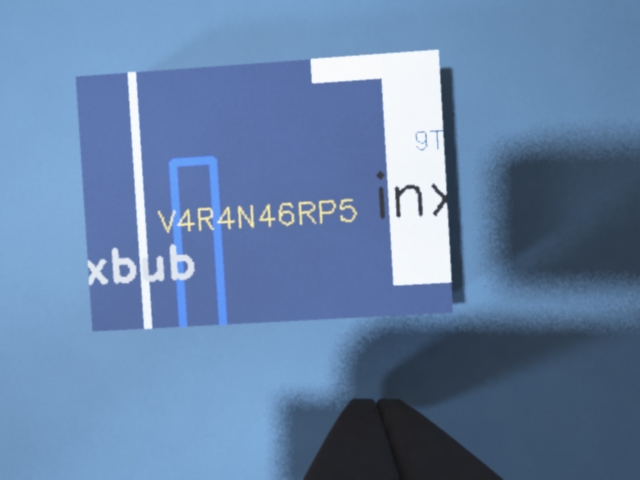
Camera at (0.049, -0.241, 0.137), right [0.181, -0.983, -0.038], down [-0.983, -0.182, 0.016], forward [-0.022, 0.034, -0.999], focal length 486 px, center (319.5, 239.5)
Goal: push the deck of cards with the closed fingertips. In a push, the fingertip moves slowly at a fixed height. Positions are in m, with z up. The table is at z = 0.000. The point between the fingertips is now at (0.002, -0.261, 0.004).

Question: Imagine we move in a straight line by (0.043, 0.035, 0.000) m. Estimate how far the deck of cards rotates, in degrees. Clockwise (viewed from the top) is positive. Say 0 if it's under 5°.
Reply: 0
